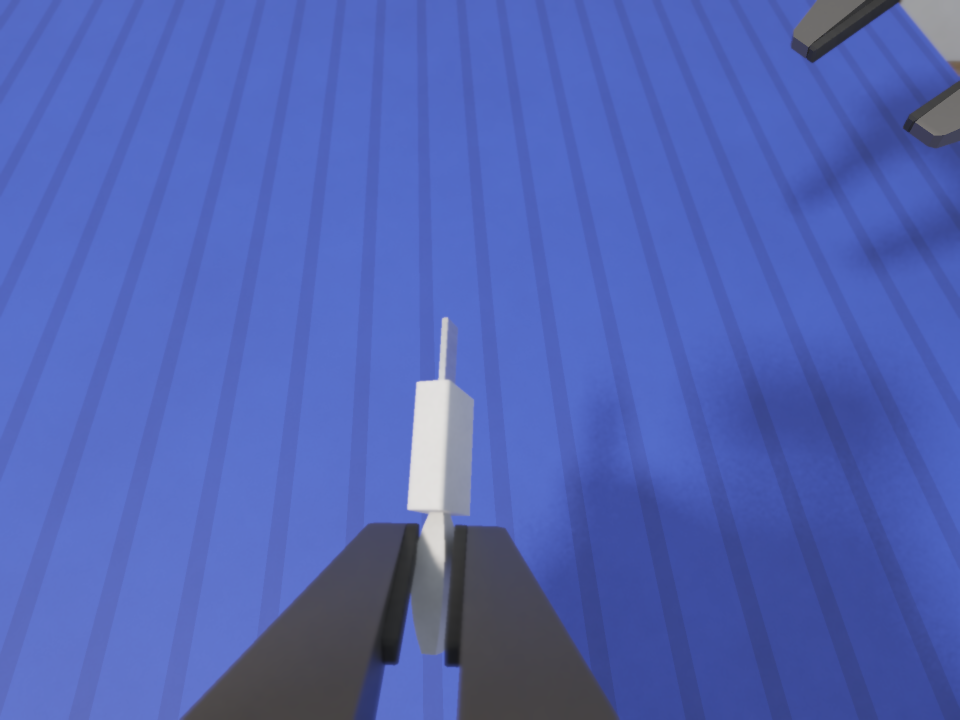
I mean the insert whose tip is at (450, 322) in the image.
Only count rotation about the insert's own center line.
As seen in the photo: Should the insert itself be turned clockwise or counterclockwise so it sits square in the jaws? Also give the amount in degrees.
18.9° clockwise

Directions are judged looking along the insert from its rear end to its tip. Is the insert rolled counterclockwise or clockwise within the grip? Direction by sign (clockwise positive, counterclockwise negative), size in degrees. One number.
-18.9
